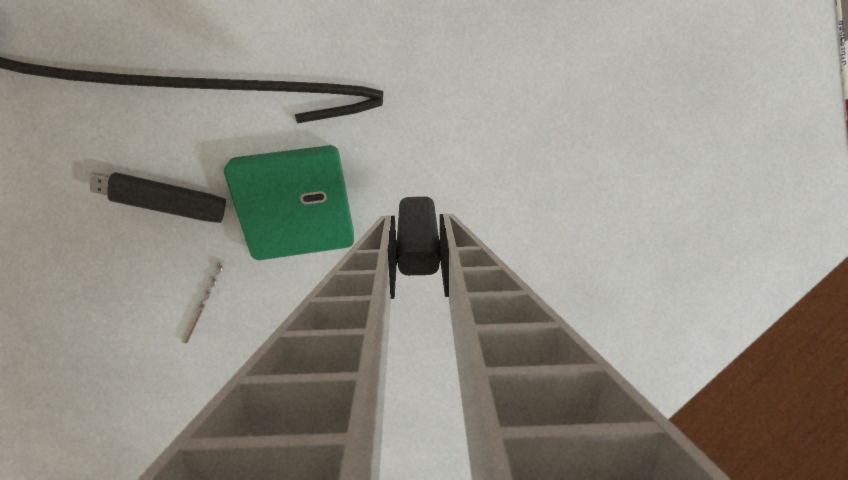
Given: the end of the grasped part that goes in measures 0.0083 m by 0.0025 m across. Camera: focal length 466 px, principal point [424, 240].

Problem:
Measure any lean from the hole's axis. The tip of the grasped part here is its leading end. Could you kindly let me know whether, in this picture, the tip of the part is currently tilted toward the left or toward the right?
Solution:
The tip is tilted toward the right.

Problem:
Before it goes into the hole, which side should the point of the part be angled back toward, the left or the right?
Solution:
It should be angled back toward the left.

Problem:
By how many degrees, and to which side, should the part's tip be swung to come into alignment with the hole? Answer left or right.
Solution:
6 degrees, left

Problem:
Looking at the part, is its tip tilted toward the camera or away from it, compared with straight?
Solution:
away

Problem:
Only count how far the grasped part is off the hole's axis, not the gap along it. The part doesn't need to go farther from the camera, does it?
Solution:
Yes, it does.

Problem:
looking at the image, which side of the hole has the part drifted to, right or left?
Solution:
right

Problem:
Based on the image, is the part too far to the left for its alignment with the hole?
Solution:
No
